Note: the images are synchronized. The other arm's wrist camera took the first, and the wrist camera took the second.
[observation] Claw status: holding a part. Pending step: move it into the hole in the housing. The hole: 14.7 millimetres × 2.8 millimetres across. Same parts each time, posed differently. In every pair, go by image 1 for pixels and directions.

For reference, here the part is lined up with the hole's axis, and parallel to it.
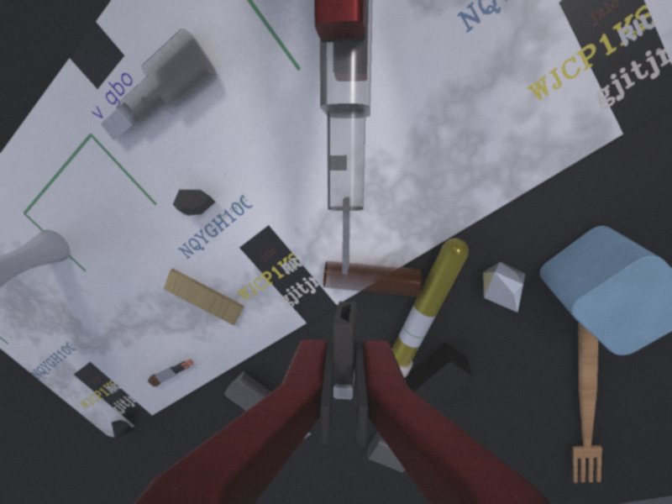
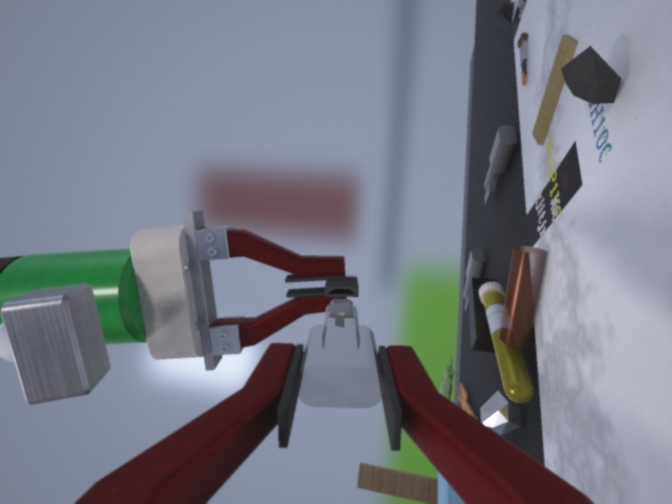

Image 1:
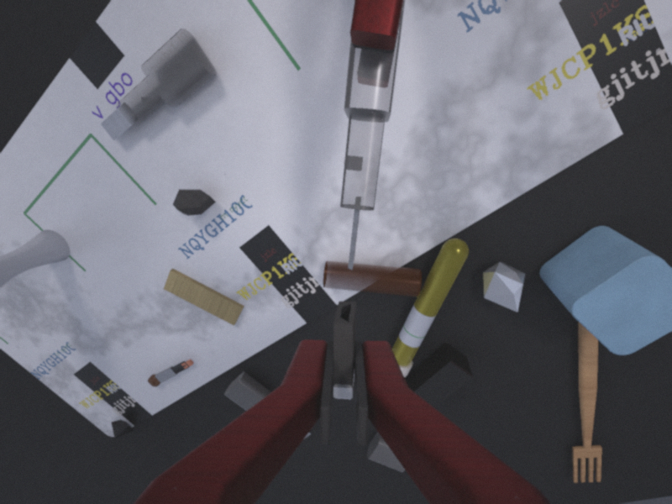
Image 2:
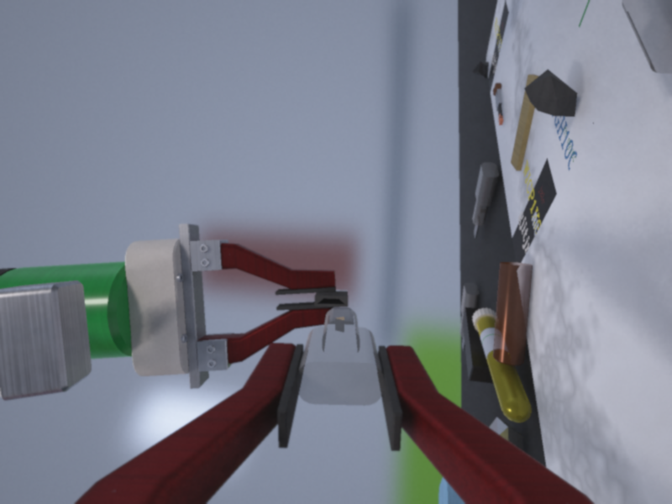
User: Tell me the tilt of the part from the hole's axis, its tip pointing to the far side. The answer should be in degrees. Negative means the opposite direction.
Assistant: 0
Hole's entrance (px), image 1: (345, 311)
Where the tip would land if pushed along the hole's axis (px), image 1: (350, 305)
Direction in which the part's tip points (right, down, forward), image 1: [-0.10, 0.97, 0.23]
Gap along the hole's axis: 13.8 mm

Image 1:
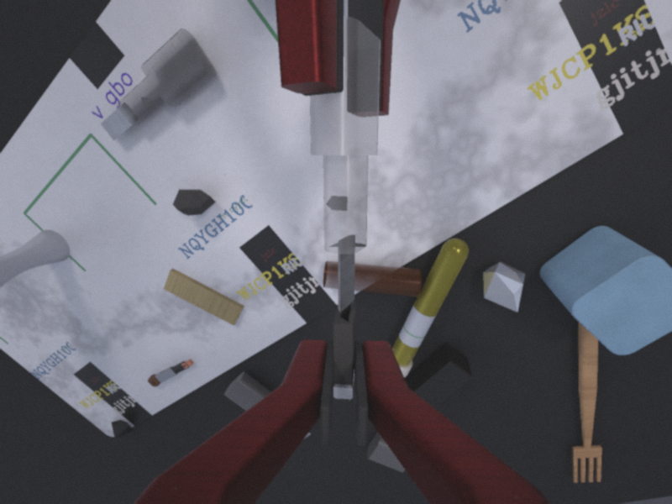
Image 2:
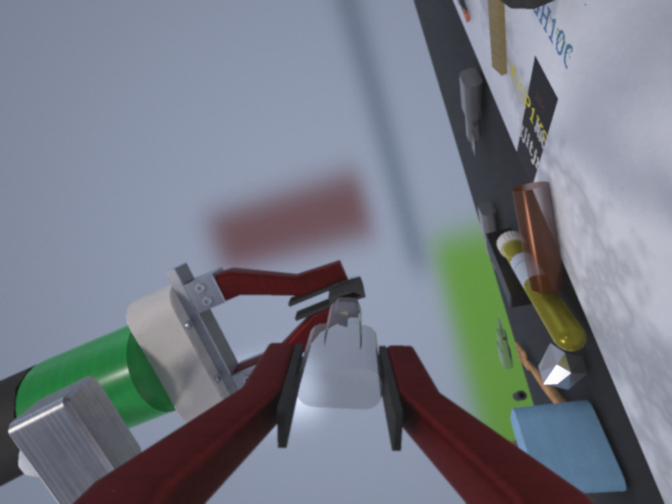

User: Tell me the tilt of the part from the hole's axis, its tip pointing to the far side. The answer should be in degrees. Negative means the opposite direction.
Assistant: 2
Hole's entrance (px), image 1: (345, 311)
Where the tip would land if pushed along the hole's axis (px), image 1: (345, 311)
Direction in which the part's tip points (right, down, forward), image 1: [0.00, 0.96, 0.26]
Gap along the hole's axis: 2.1 mm

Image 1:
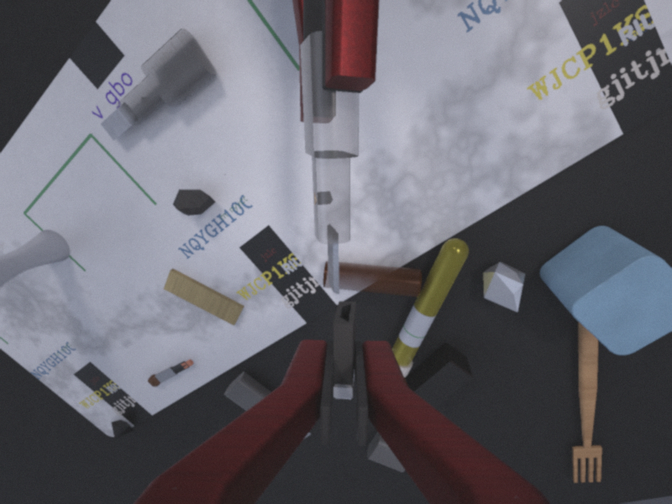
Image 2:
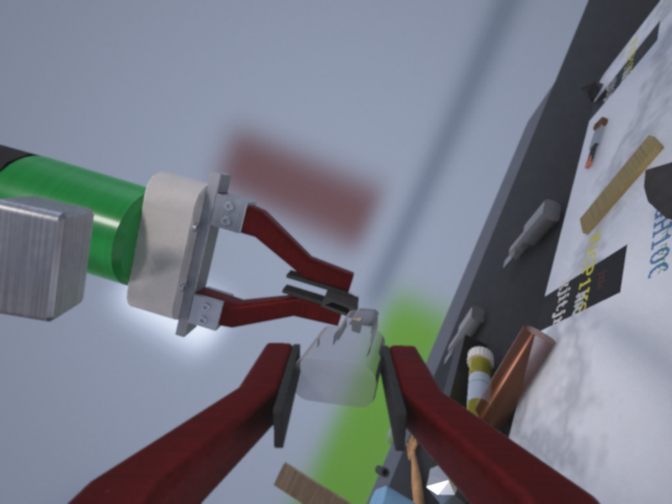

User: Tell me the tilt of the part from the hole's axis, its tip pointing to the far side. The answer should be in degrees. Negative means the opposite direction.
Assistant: 8
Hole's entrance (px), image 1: (345, 311)
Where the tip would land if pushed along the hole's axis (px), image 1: (333, 296)
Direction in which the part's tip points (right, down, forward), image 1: [0.02, 0.93, 0.36]
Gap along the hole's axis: 3.3 mm
